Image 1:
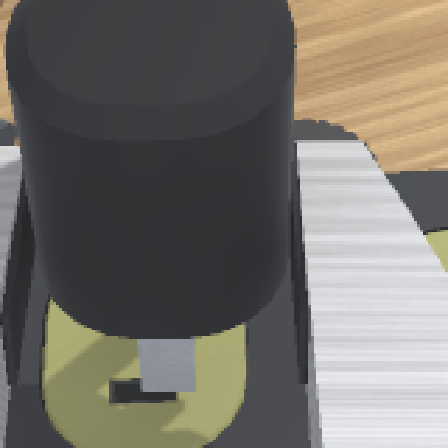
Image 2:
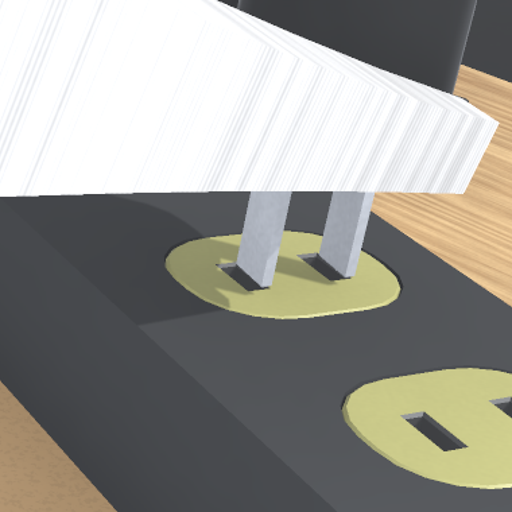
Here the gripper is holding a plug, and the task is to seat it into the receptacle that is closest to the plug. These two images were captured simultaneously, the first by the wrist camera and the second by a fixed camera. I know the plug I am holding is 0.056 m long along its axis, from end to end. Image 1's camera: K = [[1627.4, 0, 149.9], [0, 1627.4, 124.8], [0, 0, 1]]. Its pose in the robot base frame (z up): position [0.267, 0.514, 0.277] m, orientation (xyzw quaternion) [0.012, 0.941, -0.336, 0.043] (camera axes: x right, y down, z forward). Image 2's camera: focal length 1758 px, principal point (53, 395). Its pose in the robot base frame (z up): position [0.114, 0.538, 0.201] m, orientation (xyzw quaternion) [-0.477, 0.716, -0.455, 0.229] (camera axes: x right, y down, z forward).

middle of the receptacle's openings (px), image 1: (143, 344)
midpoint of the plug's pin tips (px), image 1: (169, 341)
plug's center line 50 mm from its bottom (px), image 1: (151, 66)
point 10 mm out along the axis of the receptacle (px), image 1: (135, 299)
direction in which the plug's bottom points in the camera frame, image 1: [0.04, 0.63, 0.77]
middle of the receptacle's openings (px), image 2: (283, 271)
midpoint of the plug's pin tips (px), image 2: (295, 272)
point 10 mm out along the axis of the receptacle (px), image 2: (296, 200)
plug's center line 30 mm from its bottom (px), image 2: (344, 50)
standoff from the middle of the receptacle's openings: 1.5 mm
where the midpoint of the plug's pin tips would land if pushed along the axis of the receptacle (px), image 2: (293, 282)
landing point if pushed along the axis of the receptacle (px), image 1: (170, 348)
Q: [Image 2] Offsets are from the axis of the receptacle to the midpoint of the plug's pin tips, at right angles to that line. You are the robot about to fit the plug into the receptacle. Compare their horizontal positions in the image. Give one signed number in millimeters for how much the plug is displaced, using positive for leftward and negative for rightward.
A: -1.5 mm
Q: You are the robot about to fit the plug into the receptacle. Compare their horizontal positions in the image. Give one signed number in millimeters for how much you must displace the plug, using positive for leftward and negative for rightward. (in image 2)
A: +1.5 mm
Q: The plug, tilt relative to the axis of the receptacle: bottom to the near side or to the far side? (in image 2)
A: far side
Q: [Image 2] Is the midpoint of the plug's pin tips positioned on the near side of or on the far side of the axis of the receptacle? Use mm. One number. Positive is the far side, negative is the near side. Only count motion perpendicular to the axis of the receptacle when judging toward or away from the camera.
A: -3.0
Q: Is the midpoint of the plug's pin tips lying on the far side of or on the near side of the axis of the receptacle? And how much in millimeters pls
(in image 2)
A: near side, 3.0 mm
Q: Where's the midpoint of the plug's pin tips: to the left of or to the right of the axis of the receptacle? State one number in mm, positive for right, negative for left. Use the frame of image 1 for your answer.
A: 3.2
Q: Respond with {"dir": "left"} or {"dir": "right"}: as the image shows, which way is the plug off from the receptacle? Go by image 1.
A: {"dir": "right"}
